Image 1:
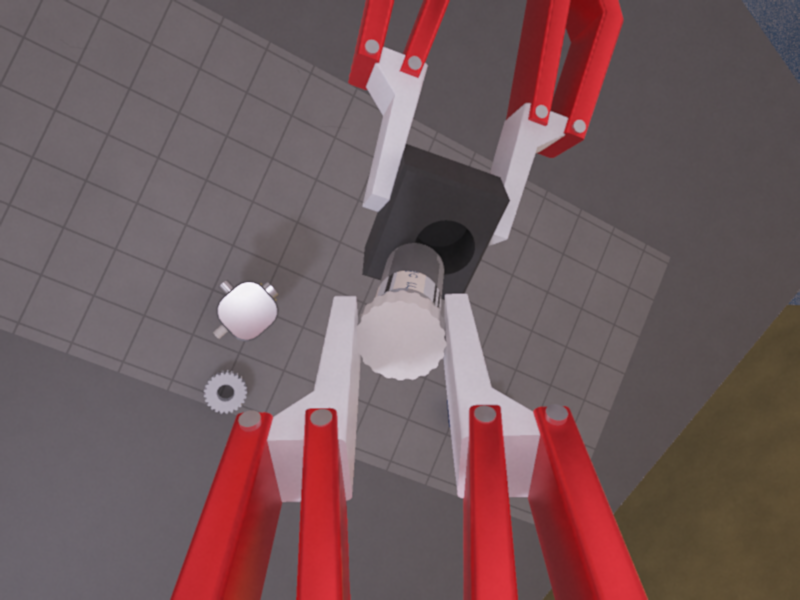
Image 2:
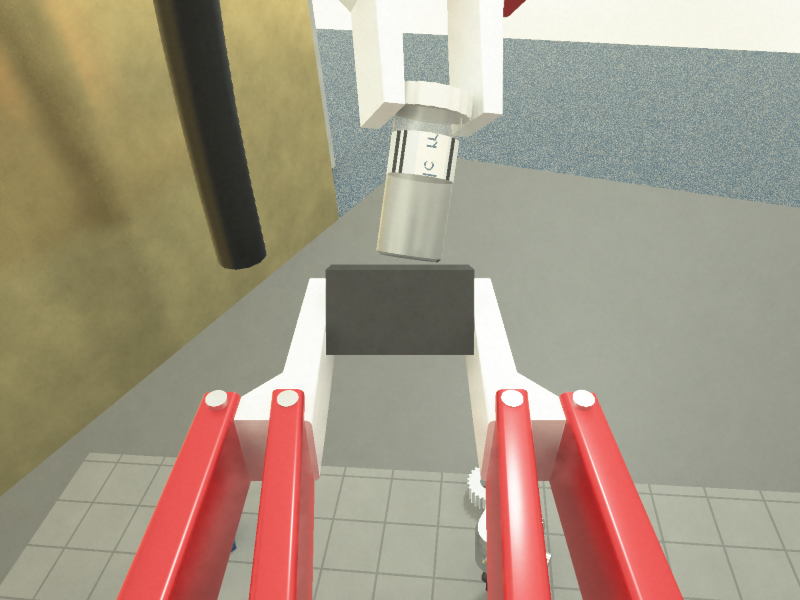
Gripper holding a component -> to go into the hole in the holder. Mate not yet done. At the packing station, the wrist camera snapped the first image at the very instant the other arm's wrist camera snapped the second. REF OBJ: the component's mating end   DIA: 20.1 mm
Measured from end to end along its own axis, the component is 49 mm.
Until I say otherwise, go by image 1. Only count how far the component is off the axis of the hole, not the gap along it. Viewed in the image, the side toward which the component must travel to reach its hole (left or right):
Right

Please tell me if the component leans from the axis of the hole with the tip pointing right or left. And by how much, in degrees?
right, 6°

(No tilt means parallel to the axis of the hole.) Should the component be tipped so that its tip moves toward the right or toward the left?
Its tip should move toward the left.

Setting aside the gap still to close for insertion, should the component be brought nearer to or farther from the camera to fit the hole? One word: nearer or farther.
nearer

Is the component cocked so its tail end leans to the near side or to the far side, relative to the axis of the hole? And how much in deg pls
near side, 6°

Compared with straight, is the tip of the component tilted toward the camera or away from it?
The tip is tilted 6° away from the camera.

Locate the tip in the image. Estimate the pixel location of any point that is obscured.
[414, 269]

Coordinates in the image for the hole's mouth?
[444, 248]

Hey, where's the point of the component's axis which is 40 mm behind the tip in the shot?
[403, 325]

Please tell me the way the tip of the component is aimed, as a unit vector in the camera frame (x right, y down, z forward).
[0.10, -0.45, 0.89]

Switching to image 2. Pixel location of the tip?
[408, 258]

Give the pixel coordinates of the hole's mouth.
[384, 264]

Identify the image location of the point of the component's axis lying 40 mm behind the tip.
[427, 124]

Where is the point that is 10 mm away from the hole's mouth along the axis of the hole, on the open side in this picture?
[384, 229]

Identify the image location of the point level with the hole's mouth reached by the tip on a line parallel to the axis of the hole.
[408, 264]

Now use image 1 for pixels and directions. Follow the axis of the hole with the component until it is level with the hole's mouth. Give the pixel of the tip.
[414, 266]
